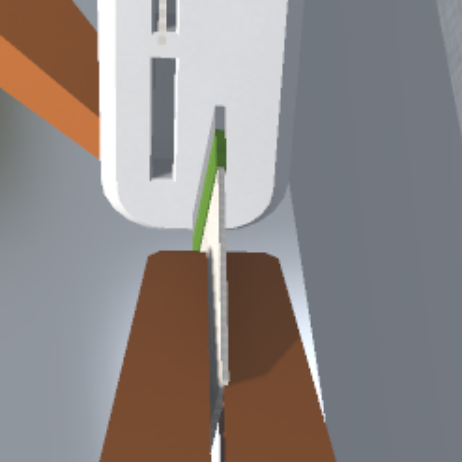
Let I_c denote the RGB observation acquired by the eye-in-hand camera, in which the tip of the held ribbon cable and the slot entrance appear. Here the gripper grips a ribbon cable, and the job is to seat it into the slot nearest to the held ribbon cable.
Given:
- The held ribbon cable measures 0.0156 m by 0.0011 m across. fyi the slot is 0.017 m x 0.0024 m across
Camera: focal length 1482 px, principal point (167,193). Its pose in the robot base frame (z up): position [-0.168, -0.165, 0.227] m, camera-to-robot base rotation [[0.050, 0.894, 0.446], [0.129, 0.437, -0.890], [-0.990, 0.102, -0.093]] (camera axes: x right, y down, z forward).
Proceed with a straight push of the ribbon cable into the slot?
No. Turn the ribbon cable 7° counterclockwise, as seen from its rear end. Shift the ribbon cable 5.0 mm left and 1.5 mm away from the camera. Then slide it straight in.
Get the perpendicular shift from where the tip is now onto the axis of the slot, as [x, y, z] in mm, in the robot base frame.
[1.2, -1.0, 5.0]
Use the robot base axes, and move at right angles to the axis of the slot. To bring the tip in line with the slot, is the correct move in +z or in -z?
+z
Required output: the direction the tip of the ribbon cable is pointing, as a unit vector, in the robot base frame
[-0.25, -0.96, -0.15]
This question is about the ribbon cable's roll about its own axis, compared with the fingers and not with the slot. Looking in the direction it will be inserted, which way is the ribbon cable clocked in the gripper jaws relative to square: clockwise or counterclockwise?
Clockwise
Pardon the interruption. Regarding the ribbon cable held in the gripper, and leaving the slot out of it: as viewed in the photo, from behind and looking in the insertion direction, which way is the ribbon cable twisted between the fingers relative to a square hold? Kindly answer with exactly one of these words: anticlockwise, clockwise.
clockwise
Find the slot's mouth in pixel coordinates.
(163,121)
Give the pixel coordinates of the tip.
(208,162)
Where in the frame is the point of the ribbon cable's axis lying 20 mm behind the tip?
(209,292)
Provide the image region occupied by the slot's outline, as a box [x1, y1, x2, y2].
[152, 59, 175, 180]
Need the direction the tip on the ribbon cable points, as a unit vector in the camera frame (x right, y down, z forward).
[0.02, -0.66, 0.75]
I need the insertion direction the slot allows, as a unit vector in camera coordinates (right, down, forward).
[0.01, -0.63, 0.78]
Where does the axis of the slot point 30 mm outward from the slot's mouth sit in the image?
(158,302)
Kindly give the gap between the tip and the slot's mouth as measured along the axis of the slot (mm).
9.4
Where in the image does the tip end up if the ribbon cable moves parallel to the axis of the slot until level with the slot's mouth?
(207,111)
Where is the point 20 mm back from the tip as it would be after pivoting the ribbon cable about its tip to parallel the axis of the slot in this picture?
(210,287)
